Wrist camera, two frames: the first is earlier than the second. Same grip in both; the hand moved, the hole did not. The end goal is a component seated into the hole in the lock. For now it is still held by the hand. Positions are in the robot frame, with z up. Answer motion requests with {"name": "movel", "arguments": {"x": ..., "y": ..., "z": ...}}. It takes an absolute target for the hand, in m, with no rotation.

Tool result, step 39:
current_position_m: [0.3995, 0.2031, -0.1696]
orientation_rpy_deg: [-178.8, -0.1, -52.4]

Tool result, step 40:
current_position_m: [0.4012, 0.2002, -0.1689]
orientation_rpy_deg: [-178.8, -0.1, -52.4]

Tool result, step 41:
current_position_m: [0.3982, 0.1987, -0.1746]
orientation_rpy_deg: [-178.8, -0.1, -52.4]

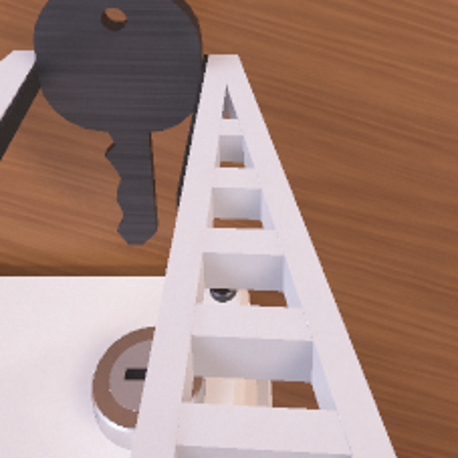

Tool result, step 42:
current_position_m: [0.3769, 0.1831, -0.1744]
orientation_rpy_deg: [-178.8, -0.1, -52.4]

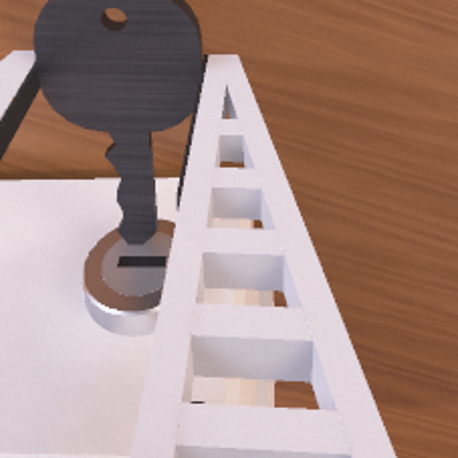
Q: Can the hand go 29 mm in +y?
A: {"name": "movel", "arguments": {"x": 0.3769, "y": 0.2121, "z": -0.1744}}
